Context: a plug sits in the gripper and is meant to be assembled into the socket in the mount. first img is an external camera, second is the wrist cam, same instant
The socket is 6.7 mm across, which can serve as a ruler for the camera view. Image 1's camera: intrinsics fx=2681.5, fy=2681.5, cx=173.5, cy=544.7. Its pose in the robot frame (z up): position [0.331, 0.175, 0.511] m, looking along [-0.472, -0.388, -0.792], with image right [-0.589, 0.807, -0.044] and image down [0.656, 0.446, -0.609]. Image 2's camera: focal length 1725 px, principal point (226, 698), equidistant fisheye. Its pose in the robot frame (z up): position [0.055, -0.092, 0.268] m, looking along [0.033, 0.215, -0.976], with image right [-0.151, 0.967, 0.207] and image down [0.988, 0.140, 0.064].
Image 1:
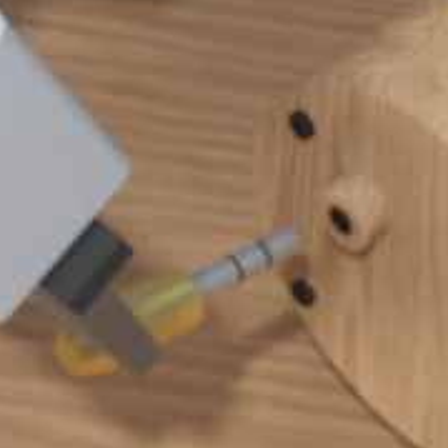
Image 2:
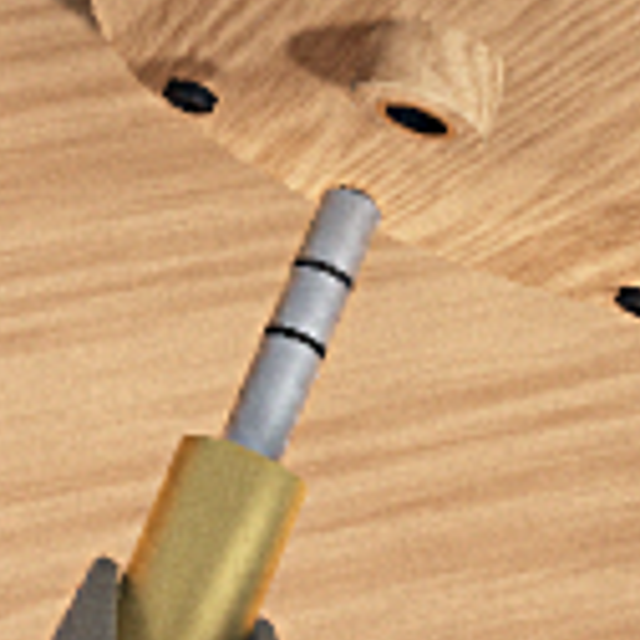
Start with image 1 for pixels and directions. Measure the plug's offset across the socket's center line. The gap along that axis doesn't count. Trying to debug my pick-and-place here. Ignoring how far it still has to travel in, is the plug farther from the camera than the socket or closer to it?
Farther
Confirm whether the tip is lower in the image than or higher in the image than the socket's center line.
higher
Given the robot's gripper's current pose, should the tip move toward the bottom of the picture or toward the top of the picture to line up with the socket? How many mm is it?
2.5 mm down
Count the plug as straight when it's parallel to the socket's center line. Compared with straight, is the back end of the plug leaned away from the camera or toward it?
Toward the camera
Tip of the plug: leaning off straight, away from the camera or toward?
Away
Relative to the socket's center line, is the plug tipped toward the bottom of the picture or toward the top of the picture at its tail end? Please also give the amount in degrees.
6.2° up
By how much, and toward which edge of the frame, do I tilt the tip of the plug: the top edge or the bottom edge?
6.2° toward the top edge
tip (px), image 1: (294, 237)
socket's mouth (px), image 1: (340, 220)
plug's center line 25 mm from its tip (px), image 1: (202, 286)
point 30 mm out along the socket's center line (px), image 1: (235, 294)
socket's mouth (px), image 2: (416, 120)
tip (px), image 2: (355, 197)
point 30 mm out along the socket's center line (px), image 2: (315, 390)
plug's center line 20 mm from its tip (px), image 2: (282, 373)
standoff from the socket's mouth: 10.3 mm
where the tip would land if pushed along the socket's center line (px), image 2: (389, 107)
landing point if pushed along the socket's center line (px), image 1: (330, 213)
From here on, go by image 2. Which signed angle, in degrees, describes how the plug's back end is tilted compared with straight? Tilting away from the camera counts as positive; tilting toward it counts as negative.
-6.8°
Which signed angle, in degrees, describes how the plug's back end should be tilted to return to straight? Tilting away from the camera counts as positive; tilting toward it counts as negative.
+6.8°
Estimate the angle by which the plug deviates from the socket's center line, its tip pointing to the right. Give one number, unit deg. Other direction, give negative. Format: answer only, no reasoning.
+1.9
